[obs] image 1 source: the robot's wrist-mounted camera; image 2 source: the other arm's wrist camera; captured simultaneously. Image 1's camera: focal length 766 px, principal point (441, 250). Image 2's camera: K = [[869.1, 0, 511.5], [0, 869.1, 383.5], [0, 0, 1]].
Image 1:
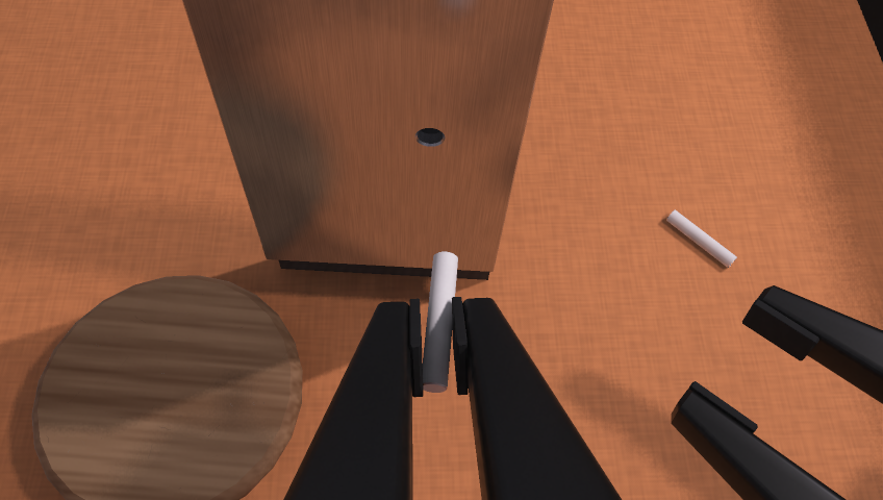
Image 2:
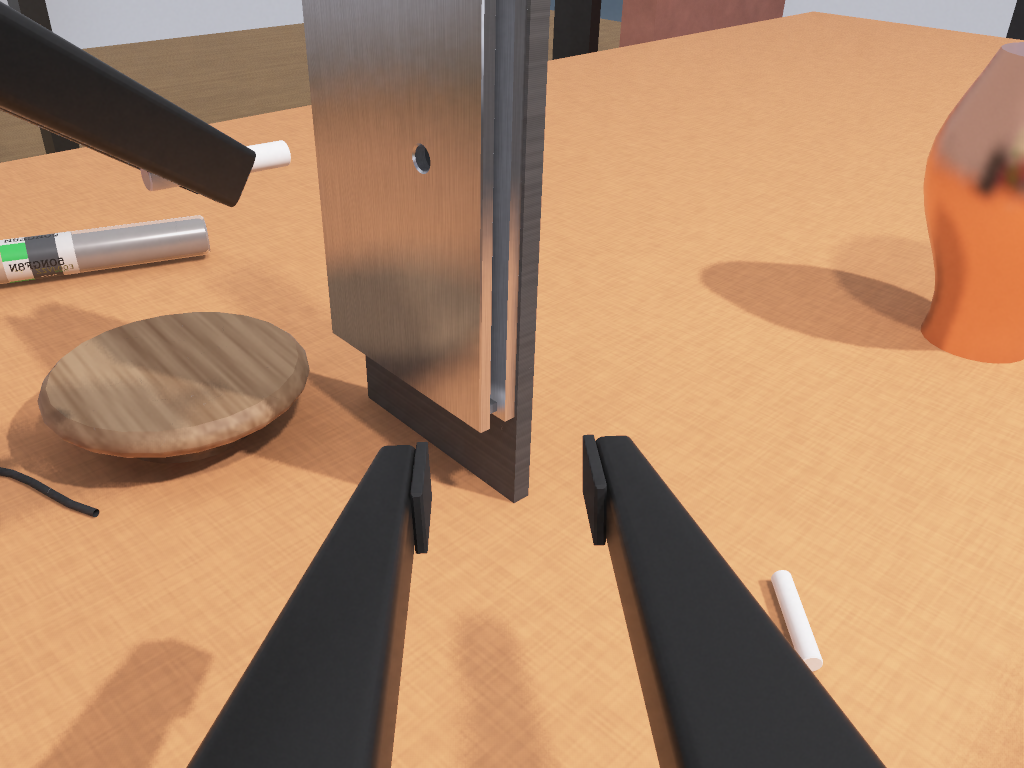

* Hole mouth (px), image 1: (430, 137)
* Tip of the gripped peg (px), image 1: (445, 257)
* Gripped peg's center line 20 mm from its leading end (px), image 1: (438, 339)
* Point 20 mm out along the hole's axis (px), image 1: (426, 201)
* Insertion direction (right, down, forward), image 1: [0.04, -0.87, 0.49]
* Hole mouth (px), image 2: (421, 158)
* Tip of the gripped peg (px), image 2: (285, 153)
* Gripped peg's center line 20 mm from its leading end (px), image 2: (198, 168)
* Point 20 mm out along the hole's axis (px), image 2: (355, 173)
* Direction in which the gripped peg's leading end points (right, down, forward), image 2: [0.77, -0.31, 0.55]
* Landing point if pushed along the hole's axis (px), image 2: (432, 124)
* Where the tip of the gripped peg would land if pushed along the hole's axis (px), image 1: (451, 114)

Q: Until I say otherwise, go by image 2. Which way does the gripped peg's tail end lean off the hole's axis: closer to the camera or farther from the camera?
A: Farther

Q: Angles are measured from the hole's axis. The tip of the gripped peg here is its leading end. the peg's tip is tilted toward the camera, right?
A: yes

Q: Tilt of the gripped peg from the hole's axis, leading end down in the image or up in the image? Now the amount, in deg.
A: 1° down

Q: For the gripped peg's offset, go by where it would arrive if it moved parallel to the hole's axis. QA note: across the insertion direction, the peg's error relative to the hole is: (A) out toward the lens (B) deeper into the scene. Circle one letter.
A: A

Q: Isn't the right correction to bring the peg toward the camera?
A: No

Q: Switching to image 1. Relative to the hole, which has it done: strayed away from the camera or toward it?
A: toward

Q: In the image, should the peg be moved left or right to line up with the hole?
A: Left

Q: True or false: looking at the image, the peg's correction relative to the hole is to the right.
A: False
